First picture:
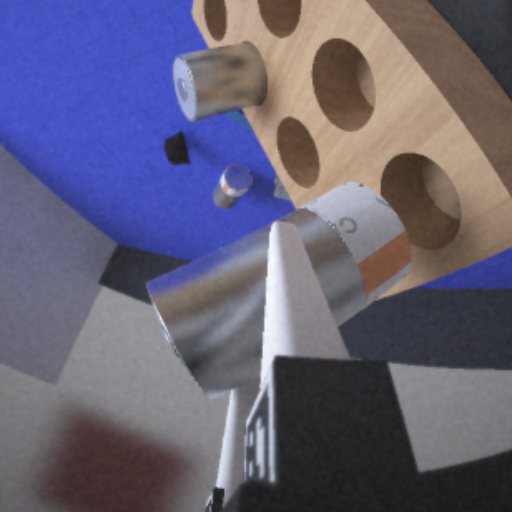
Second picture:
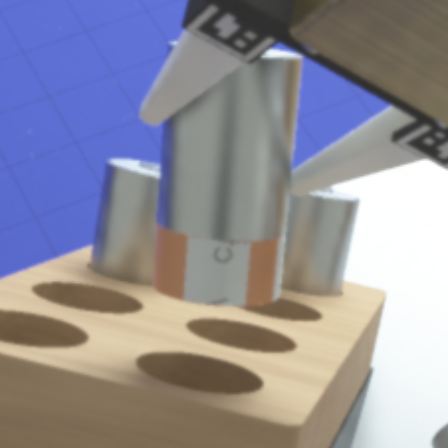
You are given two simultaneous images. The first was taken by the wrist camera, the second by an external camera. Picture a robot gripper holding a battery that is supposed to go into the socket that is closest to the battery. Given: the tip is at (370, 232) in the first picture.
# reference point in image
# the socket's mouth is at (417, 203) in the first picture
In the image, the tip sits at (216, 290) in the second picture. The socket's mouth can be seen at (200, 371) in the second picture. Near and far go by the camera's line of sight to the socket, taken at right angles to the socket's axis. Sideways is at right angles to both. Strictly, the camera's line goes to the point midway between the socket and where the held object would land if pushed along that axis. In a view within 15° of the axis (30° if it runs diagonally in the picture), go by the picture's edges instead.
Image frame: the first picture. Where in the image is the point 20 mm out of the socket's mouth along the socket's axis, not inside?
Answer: (375, 228)
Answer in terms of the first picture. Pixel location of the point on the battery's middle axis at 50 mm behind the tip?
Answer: (216, 323)
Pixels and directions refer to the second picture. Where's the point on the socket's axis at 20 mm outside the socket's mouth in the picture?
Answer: (214, 299)
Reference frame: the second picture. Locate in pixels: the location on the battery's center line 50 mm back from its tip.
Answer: (232, 94)
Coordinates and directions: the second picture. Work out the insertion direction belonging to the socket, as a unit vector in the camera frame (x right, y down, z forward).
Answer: [-0.20, 0.94, 0.26]
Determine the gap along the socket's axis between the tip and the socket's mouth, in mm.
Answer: 22.4 mm
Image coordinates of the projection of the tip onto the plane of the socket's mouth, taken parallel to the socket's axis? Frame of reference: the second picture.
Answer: (200, 372)
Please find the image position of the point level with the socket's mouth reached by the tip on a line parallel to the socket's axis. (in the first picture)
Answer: (418, 203)
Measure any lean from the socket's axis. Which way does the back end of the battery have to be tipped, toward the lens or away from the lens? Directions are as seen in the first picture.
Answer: Toward the lens
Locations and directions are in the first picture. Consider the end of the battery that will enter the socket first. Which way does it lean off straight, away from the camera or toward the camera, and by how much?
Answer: Toward the camera, 5°
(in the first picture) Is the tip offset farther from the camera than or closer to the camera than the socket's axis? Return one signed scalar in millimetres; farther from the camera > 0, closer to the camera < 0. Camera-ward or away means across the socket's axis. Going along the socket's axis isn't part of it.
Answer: -0.2
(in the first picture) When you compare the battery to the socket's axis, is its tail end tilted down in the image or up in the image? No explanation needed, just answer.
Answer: down
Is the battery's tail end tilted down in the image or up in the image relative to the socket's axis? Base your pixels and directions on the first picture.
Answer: down
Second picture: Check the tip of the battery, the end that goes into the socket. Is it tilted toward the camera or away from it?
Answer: Away from it
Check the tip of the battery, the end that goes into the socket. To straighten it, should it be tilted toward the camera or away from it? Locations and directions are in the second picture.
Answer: Toward the camera
